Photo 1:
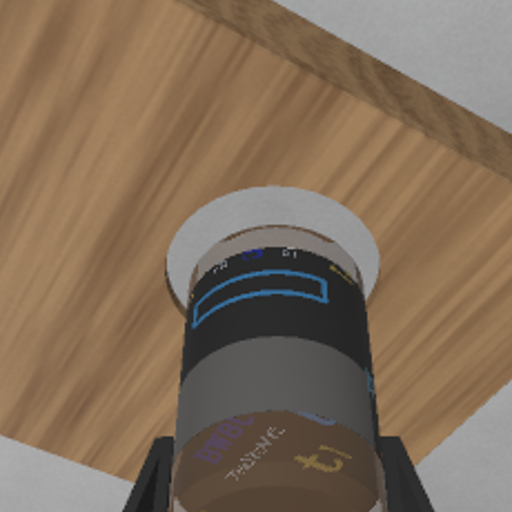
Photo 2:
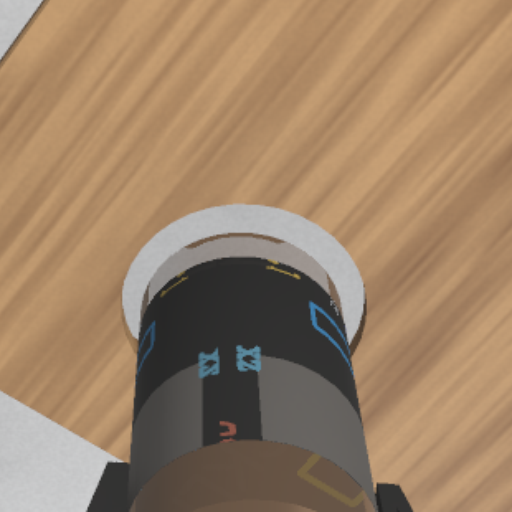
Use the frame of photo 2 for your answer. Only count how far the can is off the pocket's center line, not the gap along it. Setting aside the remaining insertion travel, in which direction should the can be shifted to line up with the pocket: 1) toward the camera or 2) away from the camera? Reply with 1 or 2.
2
